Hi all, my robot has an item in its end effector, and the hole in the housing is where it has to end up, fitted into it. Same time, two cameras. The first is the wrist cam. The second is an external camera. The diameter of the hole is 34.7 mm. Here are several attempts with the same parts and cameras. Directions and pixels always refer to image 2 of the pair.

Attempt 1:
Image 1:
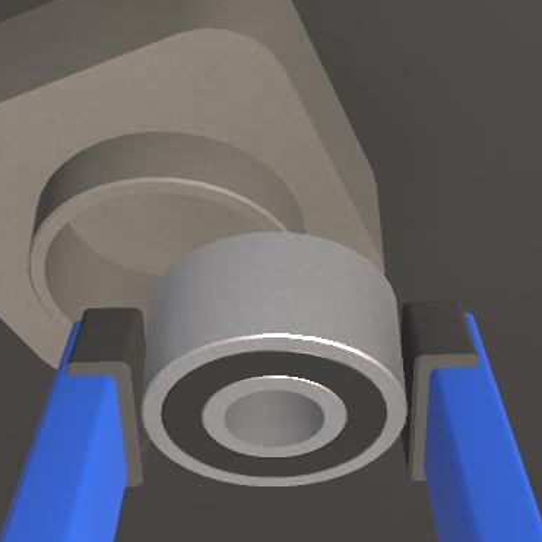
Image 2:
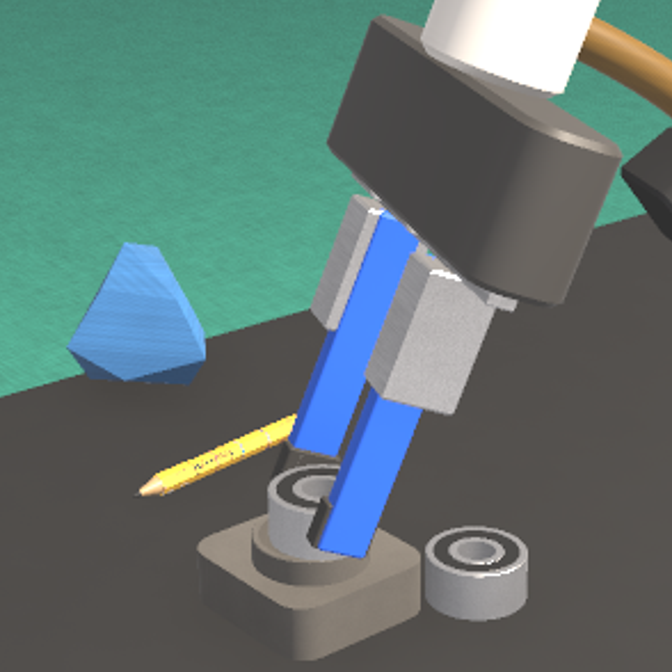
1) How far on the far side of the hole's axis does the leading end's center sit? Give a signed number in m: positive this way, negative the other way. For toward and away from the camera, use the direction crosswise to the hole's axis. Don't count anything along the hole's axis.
-0.0144
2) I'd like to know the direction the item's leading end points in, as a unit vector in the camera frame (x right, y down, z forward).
[0.02, 0.92, 0.38]

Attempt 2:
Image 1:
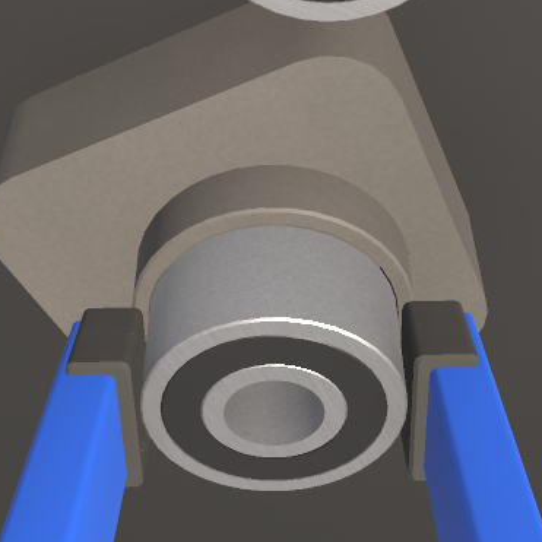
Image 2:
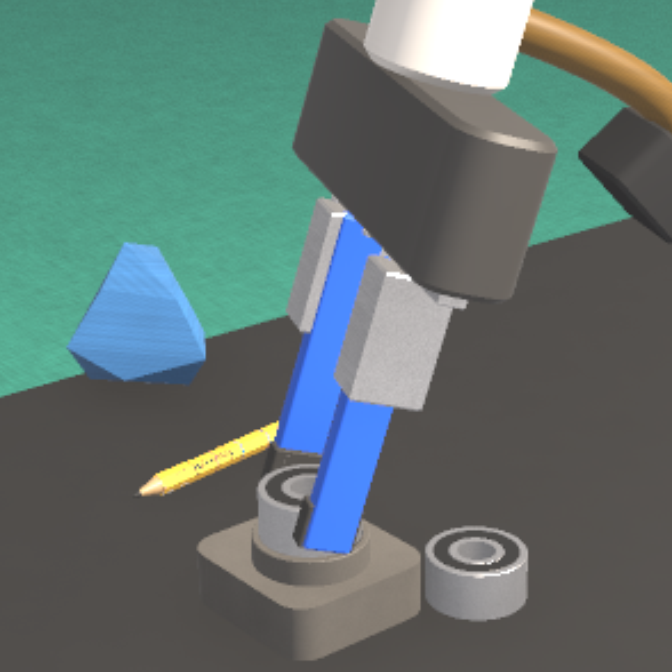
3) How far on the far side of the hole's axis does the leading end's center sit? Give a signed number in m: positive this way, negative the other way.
0.0000
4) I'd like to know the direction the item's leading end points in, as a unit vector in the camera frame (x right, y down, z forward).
[0.02, 0.92, 0.38]

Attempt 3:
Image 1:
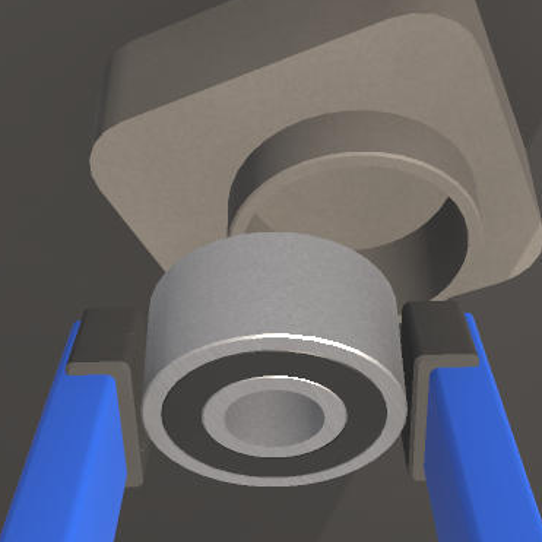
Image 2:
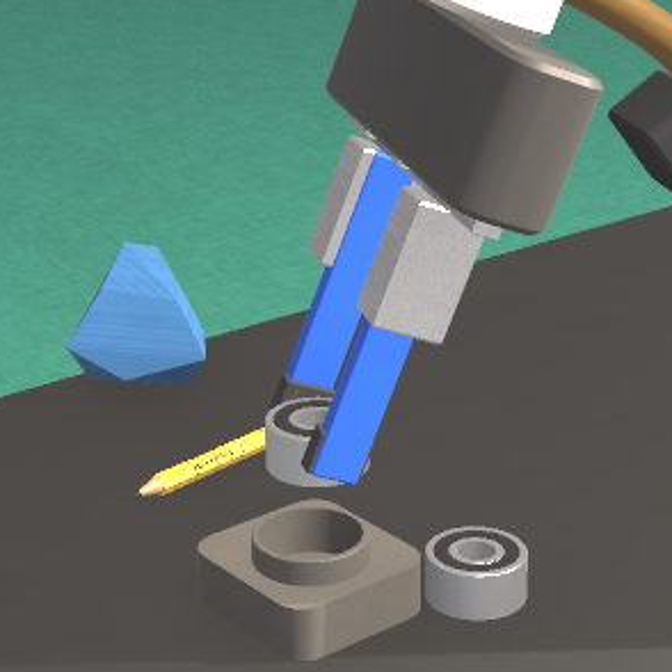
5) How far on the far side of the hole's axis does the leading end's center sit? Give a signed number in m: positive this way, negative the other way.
0.0137
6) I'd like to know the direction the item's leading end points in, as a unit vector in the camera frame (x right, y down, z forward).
[0.02, 0.92, 0.38]

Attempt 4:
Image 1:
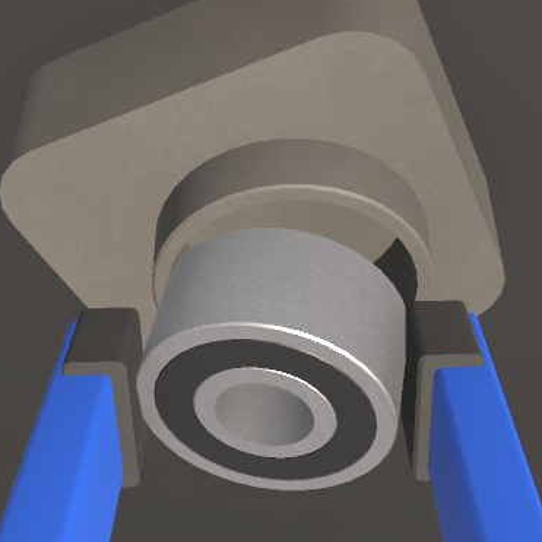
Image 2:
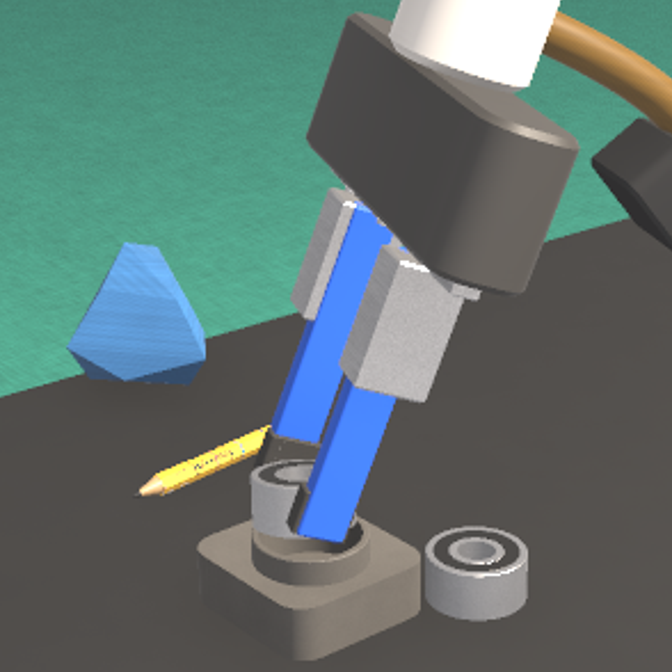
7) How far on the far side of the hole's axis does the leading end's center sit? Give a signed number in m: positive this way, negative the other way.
0.0007
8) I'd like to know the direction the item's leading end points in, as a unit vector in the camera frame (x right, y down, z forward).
[0.03, 0.98, 0.21]

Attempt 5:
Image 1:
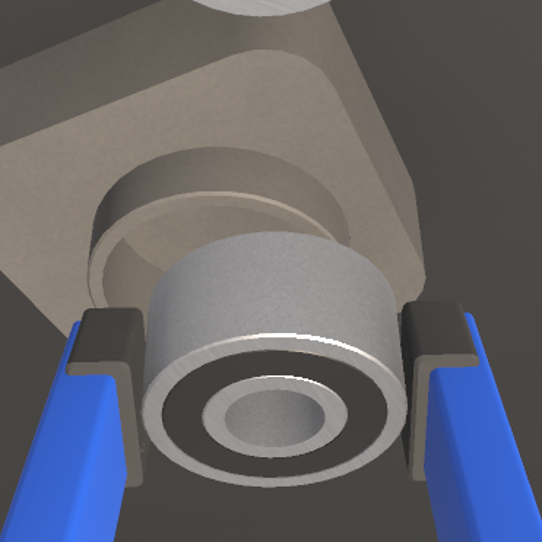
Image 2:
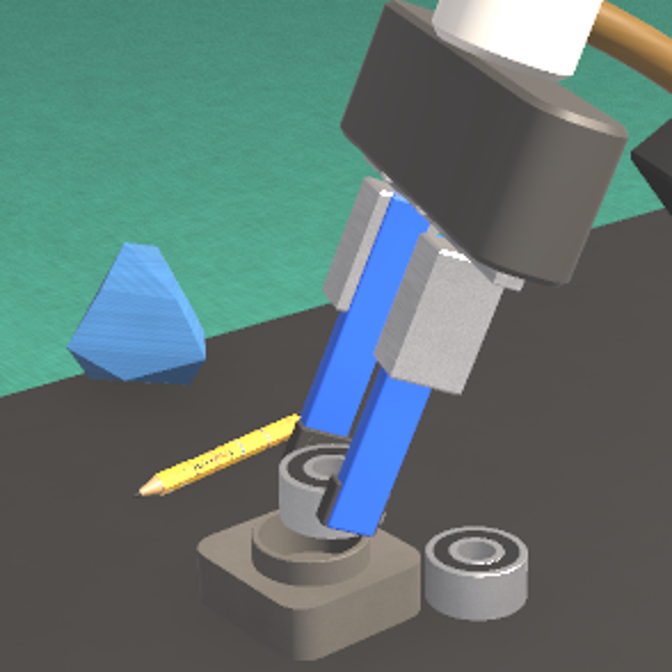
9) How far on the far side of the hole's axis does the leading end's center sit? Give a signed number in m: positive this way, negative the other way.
-0.0061
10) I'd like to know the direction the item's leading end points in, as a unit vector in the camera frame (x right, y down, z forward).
[0.01, 0.92, 0.39]
